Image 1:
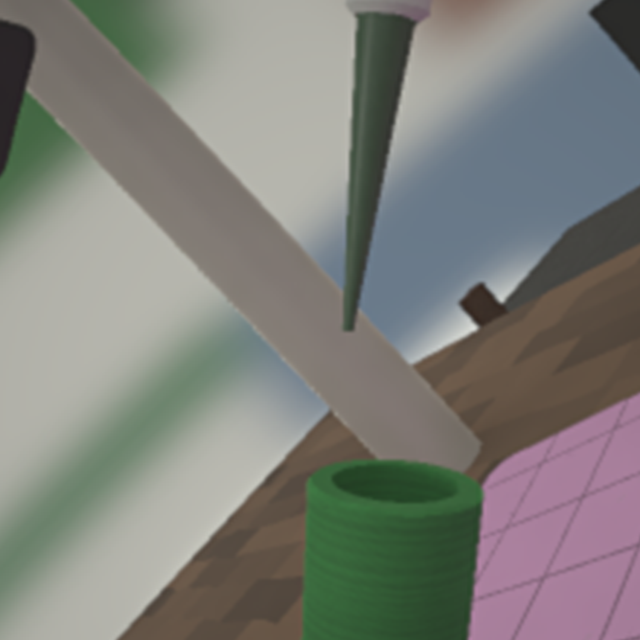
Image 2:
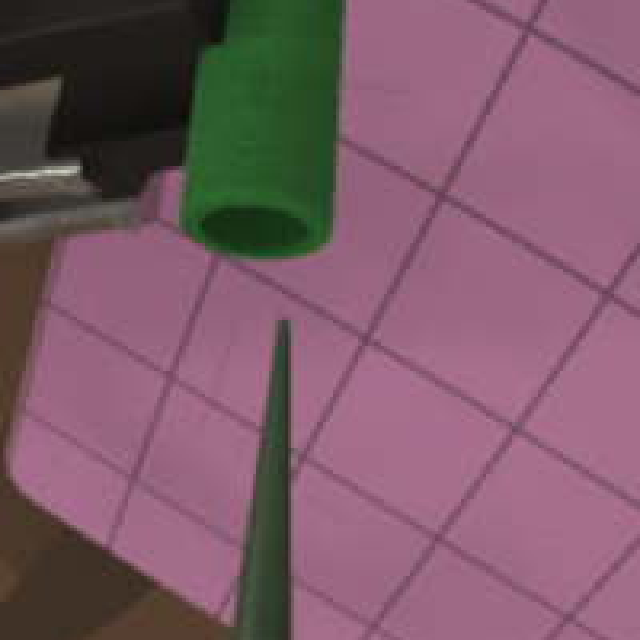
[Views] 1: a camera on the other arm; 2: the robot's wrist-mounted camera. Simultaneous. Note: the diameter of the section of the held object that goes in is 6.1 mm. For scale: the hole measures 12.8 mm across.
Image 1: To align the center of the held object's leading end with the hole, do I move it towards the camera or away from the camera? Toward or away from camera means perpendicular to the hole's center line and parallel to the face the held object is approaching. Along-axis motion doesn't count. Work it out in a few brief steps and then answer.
Image 1: leading end at x=348, y=330, hole at x=396, y=482
Image 2: leading end at x=284, y=319, hole at x=255, y=231
Let g be the gap along the axis, d the offset away from image 1's camera, and s the offset to the right in image 1
s ≈ -5.8 mm
In image 1 it looks 15.2 mm out along the axis: 0.96 g + 0.29 d + 0.01 s = 15.2
In image 2 it looks 3.6 mm across the axis (right is positive): 0.85 d + 0.52 s = 3.6
Solving: g = 13.5 mm, d = 7.8 mm
So: towards

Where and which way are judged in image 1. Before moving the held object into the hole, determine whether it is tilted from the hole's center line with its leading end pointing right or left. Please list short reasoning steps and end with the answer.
Leading end at x=348, y=330
30 mm back along its center line: x=383, y=43
If it were straight, that would be at x=367, y=43
The difference has a component of 16.3 px right
At about 9.88 px/mm, that's 16.3 / 9.88 = 1.6 mm
Its back end leans asin(1.6 / 30) = 3° that way, so its leading end points left
So: left

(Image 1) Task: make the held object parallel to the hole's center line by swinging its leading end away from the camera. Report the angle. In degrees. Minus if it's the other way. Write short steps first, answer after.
Leading end at x=348, y=330
30 mm back along its center line: x=383, y=43
If it were straight, that would be at x=367, y=43
The difference has a component of 1.4 px towards the camera
At about 1.92 px/mm, that's 1.4 / 1.92 = 0.7 mm
Its back end leans asin(0.7 / 30) = 1° that way, so its leading end points away from the camera
So: -1
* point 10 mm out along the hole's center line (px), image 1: x=403, y=382
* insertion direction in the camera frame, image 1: [-0.07, 0.97, 0.24]
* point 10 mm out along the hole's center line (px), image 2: x=247, y=313
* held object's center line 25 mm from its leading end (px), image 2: x=266, y=572
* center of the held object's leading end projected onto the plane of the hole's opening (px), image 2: x=293, y=198
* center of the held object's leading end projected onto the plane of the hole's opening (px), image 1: x=340, y=457
